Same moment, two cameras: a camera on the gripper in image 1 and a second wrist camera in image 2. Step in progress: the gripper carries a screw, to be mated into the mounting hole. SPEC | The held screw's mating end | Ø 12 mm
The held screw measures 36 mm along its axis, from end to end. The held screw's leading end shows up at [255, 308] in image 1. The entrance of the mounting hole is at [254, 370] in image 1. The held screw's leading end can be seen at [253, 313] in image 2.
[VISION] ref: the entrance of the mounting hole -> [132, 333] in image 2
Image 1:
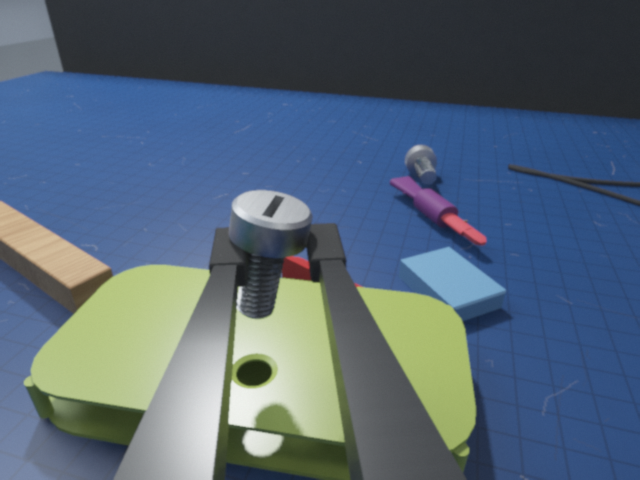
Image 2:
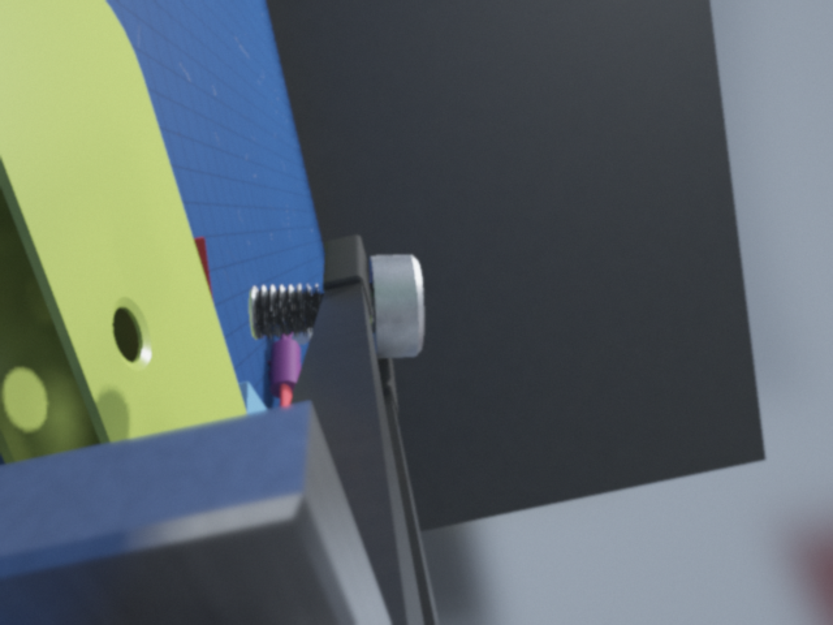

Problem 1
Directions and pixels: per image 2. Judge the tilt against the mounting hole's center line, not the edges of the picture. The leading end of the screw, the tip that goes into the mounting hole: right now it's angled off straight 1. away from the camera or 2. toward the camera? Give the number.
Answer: 2

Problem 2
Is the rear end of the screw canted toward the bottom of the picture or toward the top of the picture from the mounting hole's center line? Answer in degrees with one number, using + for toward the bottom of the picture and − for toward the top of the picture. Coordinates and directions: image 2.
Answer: 9

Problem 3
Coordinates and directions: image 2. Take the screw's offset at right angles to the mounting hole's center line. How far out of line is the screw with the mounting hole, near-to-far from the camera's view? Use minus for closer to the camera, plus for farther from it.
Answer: +2 mm

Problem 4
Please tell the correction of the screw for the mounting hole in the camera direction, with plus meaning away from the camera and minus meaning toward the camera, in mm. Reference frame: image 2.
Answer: -2 mm

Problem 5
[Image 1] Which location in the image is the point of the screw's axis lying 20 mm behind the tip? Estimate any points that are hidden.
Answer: [265, 254]

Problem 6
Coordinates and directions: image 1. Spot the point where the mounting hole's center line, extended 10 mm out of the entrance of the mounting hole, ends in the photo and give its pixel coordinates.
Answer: [252, 348]

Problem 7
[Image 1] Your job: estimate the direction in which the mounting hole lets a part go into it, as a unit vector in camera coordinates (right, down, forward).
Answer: [-0.01, 0.86, 0.51]

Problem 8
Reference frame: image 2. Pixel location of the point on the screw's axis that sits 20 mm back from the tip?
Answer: [345, 308]

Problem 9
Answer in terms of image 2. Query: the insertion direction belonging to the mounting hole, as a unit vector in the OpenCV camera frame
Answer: [-0.98, 0.21, 0.01]

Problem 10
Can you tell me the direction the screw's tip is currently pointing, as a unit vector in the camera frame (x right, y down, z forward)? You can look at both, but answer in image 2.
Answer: [-0.99, 0.05, -0.12]

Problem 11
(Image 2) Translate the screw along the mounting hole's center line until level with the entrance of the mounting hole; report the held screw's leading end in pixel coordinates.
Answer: [138, 337]

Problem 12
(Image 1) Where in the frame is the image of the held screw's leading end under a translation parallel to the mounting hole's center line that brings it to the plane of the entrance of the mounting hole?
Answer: [260, 366]

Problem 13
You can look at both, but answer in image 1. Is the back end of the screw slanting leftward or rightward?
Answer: It slants rightward.

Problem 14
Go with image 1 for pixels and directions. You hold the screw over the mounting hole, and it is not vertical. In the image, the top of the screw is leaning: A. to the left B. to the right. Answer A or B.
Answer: B
